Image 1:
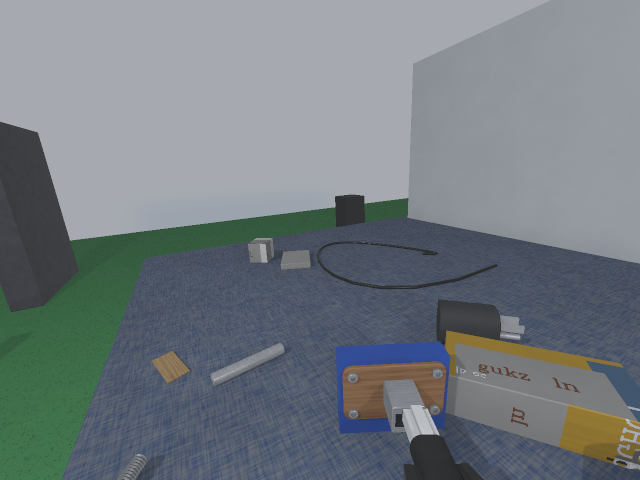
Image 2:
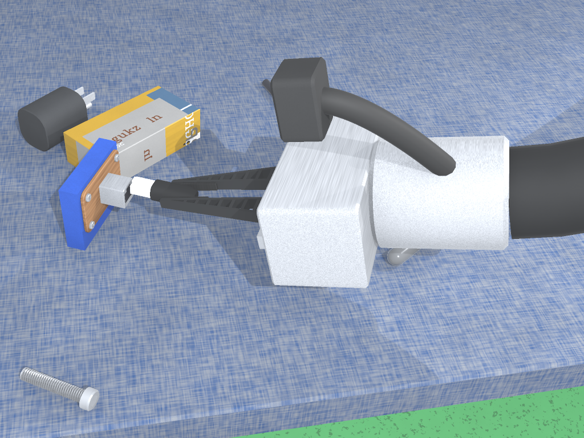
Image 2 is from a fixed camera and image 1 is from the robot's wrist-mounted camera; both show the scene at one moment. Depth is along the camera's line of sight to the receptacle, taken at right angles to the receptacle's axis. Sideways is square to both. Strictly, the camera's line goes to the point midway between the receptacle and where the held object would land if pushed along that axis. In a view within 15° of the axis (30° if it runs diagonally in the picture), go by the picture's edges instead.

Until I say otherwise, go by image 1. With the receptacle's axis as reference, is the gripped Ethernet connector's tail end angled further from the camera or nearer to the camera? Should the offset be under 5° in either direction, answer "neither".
neither
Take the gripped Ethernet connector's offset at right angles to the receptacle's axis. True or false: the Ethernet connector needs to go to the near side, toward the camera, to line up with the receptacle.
False
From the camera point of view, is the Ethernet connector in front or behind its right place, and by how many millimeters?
In front, 6.1 mm
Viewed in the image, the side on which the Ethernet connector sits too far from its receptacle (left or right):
Right
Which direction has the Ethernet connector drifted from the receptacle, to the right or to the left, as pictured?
It has drifted to the right.
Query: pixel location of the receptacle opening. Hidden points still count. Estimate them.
(408, 420)
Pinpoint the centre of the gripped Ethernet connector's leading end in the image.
(414, 413)
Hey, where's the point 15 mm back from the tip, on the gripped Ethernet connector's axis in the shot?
(426, 444)
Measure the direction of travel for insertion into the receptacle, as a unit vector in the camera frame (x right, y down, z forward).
[-0.01, -0.26, 0.97]
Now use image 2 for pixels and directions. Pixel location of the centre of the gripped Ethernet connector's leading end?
(133, 184)
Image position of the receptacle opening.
(128, 193)
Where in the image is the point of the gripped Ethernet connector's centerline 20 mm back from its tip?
(160, 191)
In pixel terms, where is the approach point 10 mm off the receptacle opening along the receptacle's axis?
(142, 196)
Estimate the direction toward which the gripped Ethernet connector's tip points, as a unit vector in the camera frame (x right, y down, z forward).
[-0.97, -0.22, 0.12]
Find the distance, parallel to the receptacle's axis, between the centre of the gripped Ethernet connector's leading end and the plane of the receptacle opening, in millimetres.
3.0 mm
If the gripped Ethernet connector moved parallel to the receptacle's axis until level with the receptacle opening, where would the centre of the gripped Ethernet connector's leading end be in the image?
(129, 184)
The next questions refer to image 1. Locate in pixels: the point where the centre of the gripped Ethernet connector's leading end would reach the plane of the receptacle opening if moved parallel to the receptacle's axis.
(412, 408)
